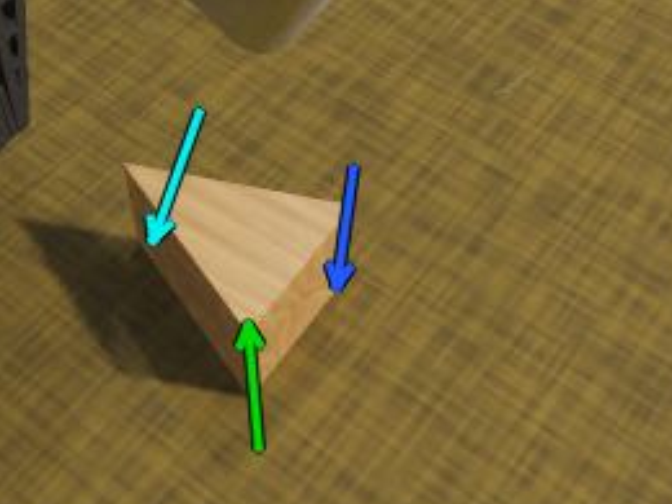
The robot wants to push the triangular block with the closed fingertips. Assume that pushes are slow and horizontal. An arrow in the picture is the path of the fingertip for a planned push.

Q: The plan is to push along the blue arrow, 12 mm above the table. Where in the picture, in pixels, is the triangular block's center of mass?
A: [241, 269]

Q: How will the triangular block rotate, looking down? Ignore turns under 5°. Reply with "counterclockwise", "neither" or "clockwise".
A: clockwise
